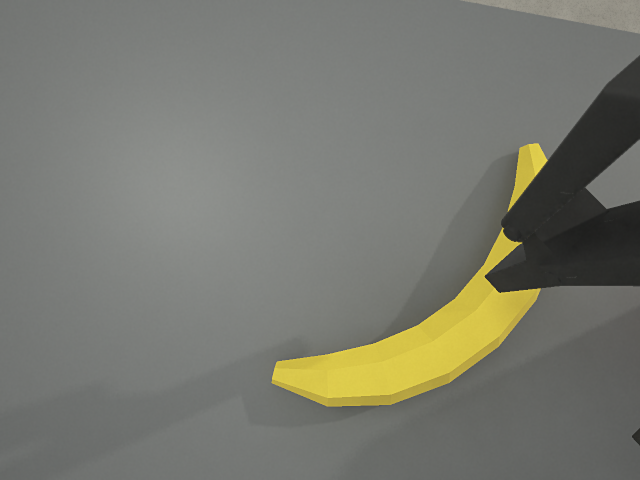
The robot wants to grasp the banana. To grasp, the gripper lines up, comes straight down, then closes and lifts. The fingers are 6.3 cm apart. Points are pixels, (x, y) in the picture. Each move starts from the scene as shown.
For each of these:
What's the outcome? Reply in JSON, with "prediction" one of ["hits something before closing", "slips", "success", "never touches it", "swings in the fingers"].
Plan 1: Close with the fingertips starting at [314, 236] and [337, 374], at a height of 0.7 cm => {"prediction": "hits something before closing"}
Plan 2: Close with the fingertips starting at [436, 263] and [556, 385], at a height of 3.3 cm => {"prediction": "never touches it"}
